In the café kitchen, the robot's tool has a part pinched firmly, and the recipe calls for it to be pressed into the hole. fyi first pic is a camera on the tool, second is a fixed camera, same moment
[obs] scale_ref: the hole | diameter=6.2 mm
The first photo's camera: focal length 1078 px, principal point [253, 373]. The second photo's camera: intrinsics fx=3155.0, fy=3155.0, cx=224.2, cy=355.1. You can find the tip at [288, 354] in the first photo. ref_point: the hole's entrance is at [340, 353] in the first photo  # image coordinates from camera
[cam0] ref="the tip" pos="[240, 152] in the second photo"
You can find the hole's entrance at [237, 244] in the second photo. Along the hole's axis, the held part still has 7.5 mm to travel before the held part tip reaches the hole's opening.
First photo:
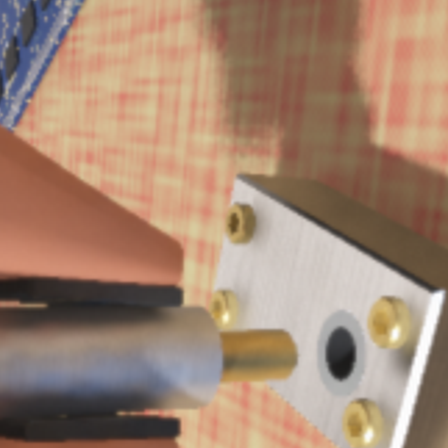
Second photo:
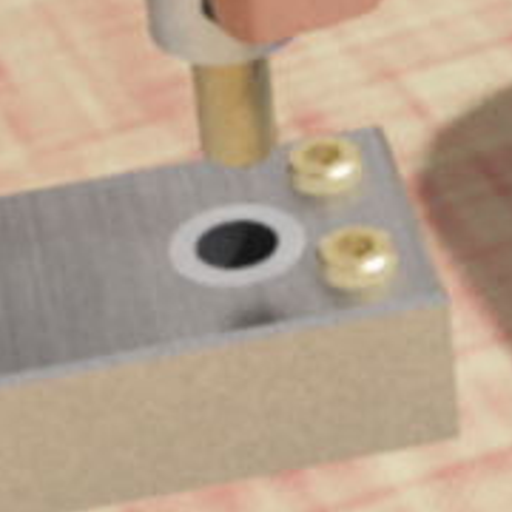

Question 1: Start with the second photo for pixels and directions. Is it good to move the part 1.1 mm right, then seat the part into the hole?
Not yet. That move goes the wrong way. Move the part 1.1 mm left. Then push it straight in.
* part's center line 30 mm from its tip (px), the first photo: [17, 361]
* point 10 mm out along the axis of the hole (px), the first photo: [263, 353]
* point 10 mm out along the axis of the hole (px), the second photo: [221, 129]
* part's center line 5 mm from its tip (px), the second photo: [233, 94]
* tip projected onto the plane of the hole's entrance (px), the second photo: [251, 239]
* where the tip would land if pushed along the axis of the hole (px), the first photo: [346, 354]
